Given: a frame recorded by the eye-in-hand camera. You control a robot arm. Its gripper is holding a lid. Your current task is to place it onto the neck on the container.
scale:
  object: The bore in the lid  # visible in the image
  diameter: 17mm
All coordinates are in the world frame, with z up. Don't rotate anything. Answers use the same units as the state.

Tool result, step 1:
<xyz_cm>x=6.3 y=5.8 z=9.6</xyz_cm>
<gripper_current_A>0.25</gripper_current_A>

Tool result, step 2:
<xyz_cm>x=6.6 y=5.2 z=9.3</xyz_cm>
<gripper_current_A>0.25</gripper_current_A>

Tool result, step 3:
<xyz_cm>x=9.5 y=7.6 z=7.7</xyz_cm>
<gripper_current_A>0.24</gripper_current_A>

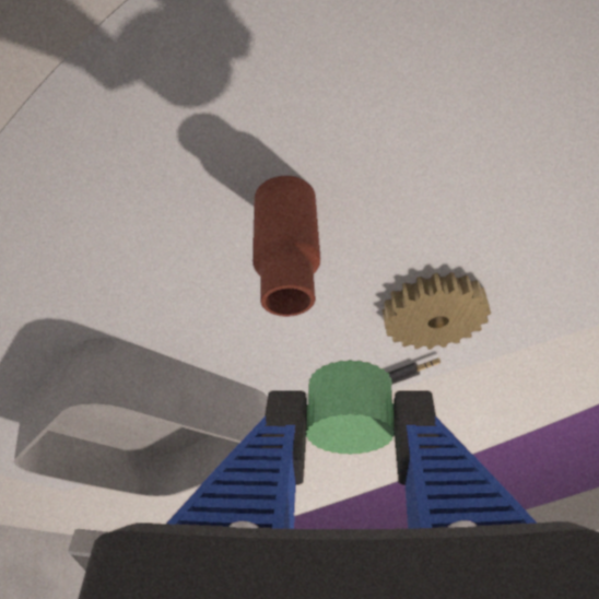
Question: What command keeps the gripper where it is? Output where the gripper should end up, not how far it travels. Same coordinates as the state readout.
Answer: x=9.5 y=7.6 z=7.7
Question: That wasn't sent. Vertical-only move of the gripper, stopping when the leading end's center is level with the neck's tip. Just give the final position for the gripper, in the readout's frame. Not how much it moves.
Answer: x=9.5 y=7.6 z=5.0
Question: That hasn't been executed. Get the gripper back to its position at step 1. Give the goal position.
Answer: x=6.3 y=5.8 z=9.6
